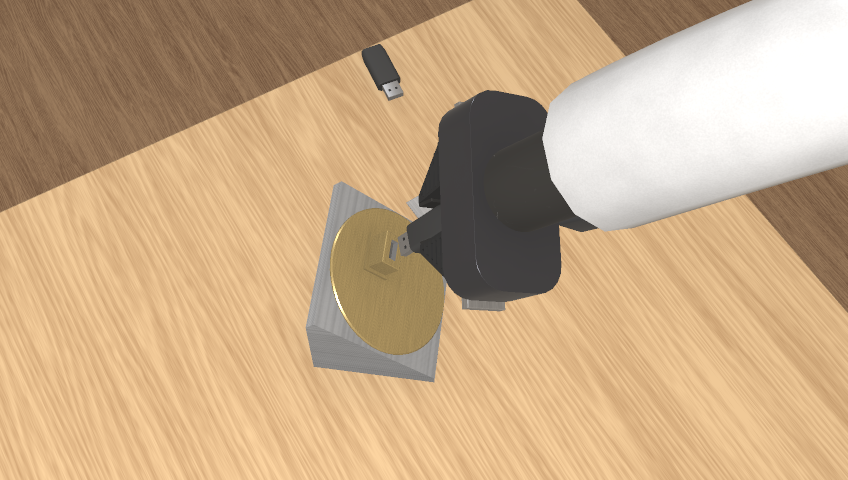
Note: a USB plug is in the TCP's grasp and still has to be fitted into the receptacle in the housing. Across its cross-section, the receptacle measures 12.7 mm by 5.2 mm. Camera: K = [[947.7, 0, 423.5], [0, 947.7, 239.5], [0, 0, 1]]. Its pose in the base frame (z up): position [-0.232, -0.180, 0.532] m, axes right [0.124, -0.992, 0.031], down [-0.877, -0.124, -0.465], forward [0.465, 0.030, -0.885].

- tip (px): (401, 247)
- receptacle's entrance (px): (393, 250)
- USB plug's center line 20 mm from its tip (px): (422, 233)
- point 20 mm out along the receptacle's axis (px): (416, 241)
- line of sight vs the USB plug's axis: 45 degrees
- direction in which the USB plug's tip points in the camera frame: [-0.62, 0.39, 0.69]
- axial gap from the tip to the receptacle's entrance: 8 mm
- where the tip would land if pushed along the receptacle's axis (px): (393, 250)
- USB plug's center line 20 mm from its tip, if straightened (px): (424, 238)
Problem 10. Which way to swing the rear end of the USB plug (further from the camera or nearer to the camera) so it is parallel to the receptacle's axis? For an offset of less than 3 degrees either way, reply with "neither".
neither
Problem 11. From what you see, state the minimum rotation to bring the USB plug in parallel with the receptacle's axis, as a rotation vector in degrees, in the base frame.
[6, -4, -4]
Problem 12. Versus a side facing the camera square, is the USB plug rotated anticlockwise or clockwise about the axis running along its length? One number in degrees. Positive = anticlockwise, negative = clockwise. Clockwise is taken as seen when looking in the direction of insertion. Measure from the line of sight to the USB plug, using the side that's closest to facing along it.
-30
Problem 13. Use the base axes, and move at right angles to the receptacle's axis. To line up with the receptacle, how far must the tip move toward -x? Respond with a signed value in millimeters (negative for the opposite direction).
0
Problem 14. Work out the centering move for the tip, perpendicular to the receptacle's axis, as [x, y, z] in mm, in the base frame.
[0.2, -0.1, -0.1]
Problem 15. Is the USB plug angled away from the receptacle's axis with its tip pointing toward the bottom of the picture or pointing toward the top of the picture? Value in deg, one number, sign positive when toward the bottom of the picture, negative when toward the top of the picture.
8
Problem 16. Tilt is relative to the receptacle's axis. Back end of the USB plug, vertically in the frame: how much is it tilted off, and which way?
8°, up
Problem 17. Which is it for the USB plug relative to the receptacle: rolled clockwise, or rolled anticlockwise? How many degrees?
anticlockwise, 17 degrees
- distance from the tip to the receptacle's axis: 0 mm
